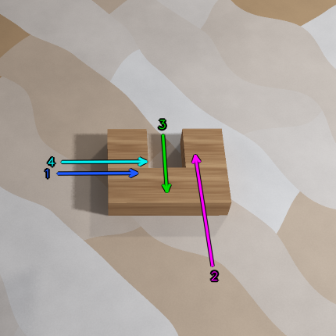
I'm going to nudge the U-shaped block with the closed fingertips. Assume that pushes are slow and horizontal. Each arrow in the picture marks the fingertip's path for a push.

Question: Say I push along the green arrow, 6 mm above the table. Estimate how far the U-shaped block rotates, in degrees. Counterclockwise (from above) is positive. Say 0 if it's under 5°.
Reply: 0
